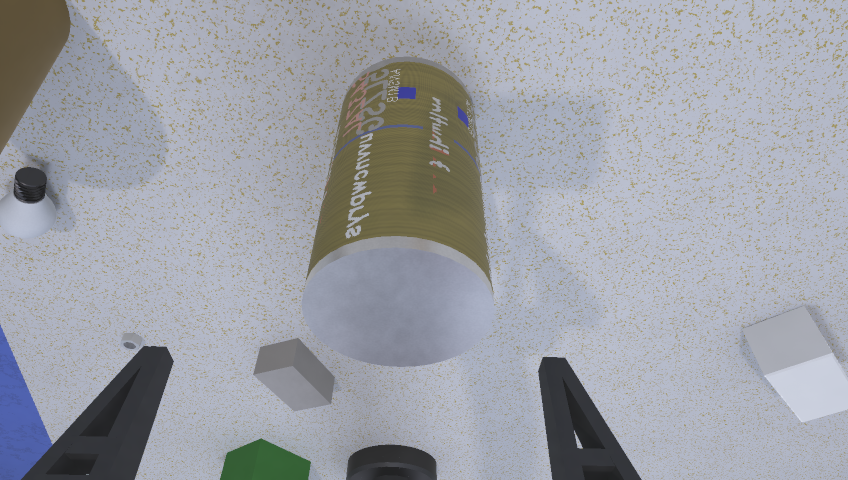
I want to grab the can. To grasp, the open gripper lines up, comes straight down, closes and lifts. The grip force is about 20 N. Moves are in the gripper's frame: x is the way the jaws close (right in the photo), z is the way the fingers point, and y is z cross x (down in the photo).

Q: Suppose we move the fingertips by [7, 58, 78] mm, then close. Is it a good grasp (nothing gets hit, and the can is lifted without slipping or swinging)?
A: Yes.

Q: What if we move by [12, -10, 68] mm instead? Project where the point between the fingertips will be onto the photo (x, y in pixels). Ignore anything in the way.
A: [420, 134]

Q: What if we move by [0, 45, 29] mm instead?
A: [371, 359]

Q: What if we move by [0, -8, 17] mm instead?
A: [361, 273]
